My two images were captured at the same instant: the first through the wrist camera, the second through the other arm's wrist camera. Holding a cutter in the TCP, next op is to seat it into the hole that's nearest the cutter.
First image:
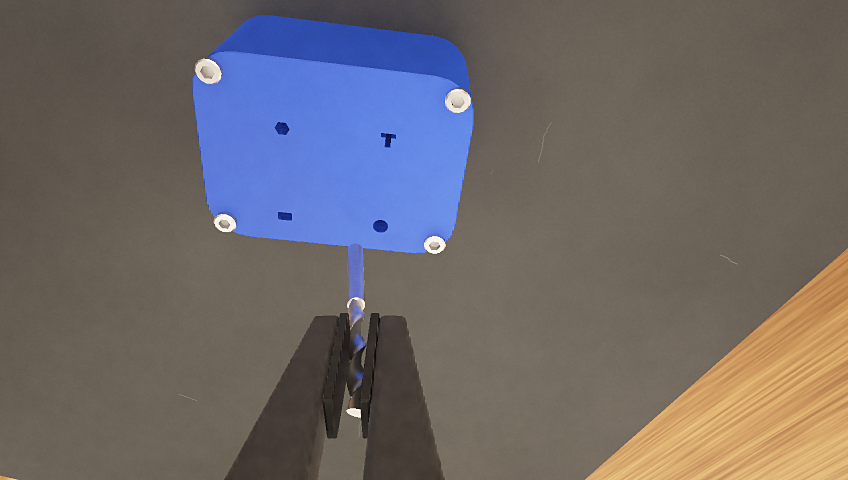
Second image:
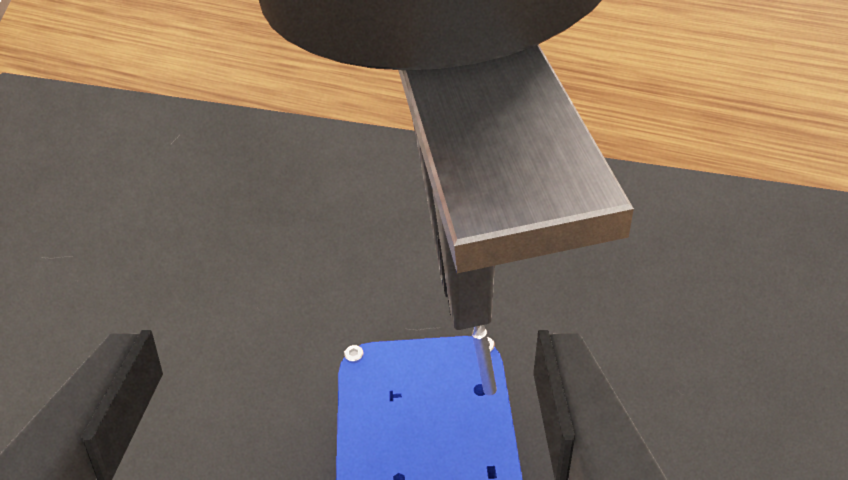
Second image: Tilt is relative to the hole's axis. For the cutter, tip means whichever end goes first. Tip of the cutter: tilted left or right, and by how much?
Right by 9.8°

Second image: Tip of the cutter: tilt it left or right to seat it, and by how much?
Left by 9.8°

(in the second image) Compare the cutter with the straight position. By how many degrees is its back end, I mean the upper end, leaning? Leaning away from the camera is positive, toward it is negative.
+4.5°

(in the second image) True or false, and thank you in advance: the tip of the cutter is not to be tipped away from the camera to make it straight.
False

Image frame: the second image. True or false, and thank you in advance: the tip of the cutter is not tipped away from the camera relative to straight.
True

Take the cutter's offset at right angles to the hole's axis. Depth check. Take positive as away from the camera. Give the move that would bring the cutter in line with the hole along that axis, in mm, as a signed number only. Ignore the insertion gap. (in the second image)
+6.0

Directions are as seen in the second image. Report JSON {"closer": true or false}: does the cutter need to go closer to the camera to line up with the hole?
{"closer": false}

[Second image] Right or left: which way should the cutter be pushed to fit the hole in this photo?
It should be pushed to the left.

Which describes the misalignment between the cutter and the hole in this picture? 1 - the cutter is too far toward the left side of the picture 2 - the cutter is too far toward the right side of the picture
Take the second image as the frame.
2

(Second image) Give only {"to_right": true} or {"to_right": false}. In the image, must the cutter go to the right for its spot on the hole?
{"to_right": false}
